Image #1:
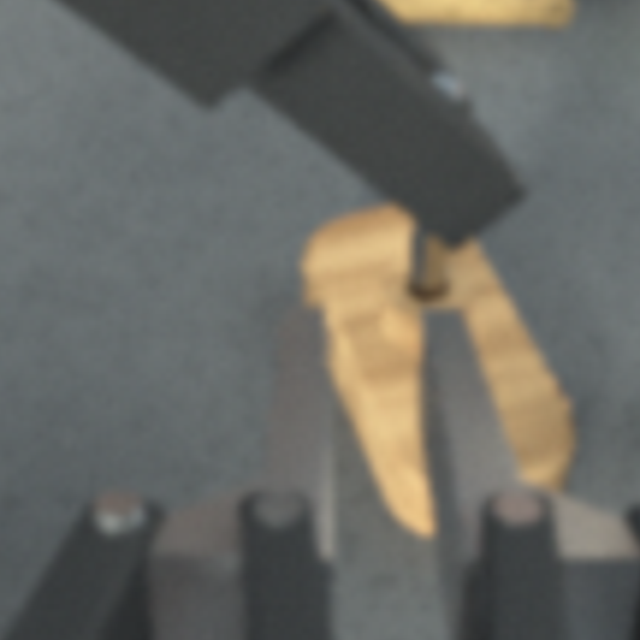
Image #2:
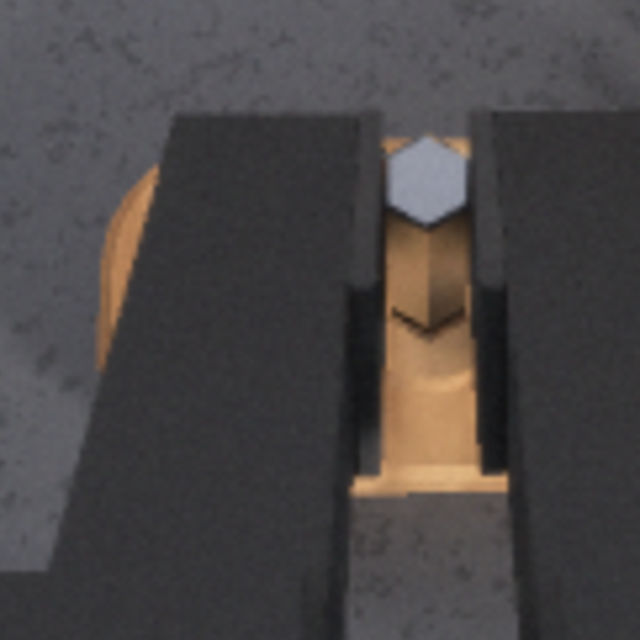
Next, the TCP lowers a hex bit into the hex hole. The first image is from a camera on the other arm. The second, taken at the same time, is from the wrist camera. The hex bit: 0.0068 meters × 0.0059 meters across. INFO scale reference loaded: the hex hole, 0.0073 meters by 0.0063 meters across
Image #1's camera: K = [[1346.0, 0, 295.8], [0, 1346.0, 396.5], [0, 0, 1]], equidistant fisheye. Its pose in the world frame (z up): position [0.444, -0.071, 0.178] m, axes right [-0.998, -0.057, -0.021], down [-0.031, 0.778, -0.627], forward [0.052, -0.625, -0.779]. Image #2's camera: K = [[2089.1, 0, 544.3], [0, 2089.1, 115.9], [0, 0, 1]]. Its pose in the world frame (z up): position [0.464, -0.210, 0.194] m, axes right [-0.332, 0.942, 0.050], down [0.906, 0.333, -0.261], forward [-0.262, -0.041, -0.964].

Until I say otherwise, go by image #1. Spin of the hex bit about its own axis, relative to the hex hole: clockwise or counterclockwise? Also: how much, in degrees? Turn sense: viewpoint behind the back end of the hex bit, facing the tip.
0.0°
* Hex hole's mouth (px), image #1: (427, 285)
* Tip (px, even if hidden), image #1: (427, 277)
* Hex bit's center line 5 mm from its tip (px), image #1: (428, 255)
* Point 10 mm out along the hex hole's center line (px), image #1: (430, 241)
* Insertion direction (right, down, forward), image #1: [0.02, 0.63, 0.78]
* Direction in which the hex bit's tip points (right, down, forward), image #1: [0.02, 0.63, 0.78]
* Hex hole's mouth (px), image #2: (428, 291)
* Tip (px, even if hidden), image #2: (428, 288)
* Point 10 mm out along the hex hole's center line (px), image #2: (427, 268)
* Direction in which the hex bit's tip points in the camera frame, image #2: [-0.05, 0.26, 0.96]
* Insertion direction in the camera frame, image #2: [-0.05, 0.26, 0.96]
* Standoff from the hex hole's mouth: 2.0 mm
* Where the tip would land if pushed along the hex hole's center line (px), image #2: (428, 292)
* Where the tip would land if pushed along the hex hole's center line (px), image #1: (426, 285)
